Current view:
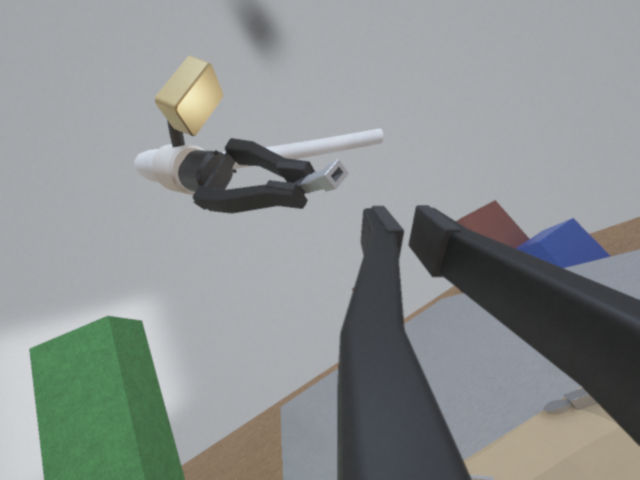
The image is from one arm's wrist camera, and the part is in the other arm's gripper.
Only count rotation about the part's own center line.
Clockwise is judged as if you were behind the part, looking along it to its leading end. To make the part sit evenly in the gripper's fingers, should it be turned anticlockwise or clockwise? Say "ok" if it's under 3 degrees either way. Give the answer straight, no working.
Clockwise
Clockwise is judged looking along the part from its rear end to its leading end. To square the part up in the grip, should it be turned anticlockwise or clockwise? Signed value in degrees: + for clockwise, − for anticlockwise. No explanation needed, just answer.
13
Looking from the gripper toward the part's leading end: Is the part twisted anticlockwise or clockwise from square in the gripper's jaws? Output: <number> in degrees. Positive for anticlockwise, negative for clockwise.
13
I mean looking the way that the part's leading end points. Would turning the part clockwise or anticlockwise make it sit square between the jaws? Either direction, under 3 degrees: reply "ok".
Clockwise
